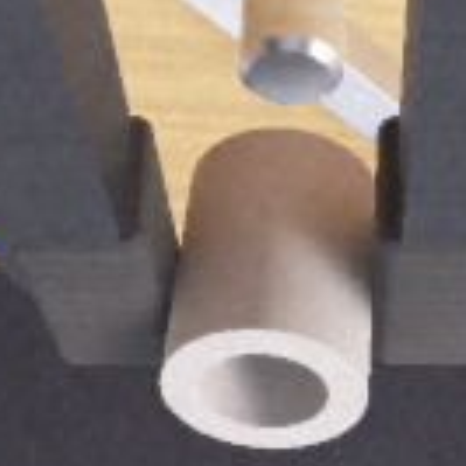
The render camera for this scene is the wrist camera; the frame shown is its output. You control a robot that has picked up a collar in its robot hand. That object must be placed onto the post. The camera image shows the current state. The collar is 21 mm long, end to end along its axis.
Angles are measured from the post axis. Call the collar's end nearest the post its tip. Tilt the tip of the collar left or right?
Left

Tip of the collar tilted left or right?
Right

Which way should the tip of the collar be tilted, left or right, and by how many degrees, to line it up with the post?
Left, 2 degrees

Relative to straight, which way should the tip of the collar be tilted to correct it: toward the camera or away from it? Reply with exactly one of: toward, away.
toward

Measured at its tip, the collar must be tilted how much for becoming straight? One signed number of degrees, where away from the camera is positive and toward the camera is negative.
-7°

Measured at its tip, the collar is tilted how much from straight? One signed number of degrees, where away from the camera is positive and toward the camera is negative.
+7°

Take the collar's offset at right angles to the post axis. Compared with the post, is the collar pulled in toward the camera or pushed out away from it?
Pushed out

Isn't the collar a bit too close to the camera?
No
